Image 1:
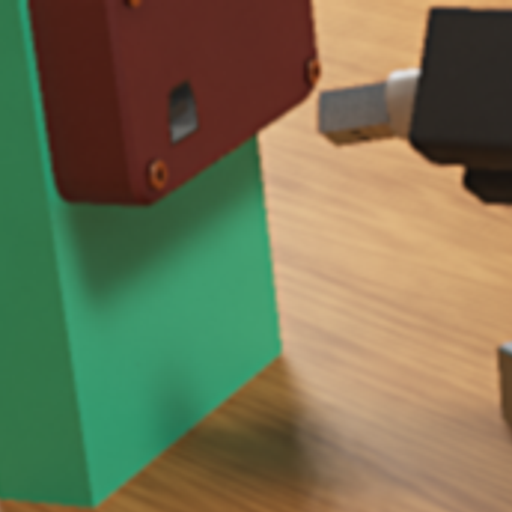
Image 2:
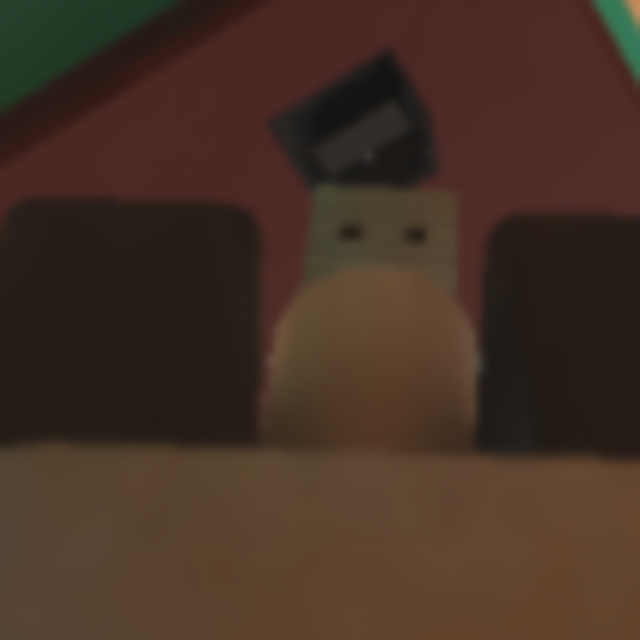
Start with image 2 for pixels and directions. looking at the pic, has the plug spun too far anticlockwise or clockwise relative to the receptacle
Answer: clockwise
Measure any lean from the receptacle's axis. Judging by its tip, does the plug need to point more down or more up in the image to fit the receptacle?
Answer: down
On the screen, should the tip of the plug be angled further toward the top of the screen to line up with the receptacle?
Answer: No
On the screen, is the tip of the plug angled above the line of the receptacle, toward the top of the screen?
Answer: Yes
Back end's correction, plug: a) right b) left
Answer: a
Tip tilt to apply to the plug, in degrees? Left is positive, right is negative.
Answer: +4°
